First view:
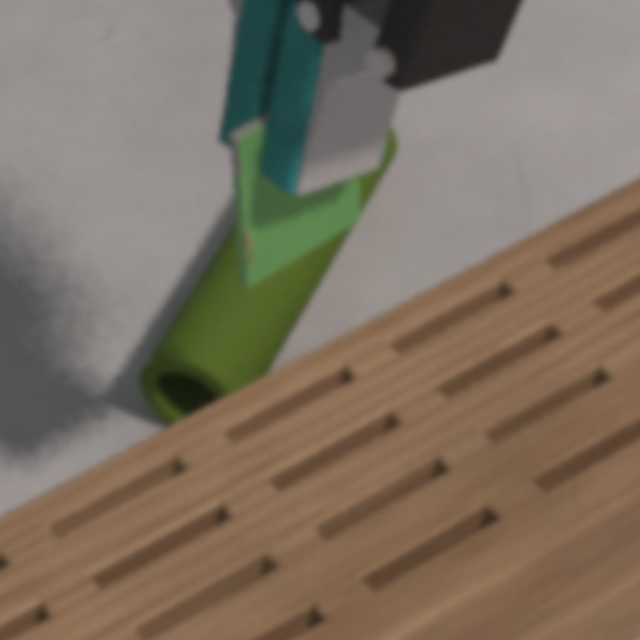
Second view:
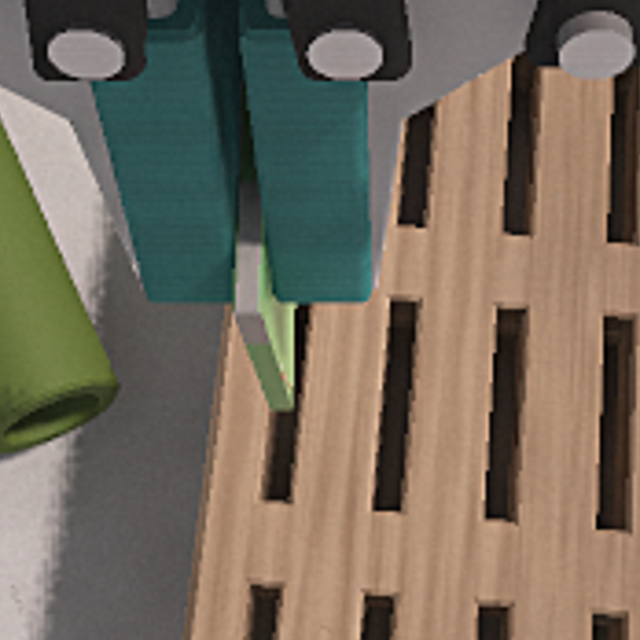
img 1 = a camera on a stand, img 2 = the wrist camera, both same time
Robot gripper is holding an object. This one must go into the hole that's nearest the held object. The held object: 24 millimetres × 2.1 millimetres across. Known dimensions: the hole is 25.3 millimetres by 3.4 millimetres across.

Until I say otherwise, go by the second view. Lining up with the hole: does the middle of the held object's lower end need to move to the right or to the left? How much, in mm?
Left, 2.4 mm
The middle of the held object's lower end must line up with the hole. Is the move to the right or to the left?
Left
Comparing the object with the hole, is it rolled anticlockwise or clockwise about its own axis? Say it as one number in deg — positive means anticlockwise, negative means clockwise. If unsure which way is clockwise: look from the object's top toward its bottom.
5
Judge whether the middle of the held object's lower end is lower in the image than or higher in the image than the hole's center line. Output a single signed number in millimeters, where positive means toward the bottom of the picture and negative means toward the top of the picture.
-1.6
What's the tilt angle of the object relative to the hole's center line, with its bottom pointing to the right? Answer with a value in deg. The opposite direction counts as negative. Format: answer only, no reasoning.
0
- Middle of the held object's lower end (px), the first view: (300, 251)
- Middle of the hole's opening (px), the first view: (289, 402)
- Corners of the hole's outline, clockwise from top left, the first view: (222, 429), (343, 364), (355, 376), (233, 441)
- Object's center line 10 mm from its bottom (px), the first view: (298, 205)
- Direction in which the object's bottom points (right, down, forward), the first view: [0.07, 0.80, 0.60]
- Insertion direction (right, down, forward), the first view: [0.06, 0.80, 0.60]
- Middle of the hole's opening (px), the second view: (285, 393)
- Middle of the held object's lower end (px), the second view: (284, 285)
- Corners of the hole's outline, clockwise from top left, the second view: (282, 289), (311, 291), (288, 502), (258, 499)
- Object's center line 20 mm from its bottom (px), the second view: (266, 213)
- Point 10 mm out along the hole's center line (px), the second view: (279, 371)
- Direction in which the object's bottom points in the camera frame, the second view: [0.01, 0.34, 0.94]
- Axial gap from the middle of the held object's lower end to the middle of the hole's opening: 36.3 mm
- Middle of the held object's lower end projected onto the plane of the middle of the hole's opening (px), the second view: (306, 379)
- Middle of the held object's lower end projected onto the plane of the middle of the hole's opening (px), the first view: (306, 406)
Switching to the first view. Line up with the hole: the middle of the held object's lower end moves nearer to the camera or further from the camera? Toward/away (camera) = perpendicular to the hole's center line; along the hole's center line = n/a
Further
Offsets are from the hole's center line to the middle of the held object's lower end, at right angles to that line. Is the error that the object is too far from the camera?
No
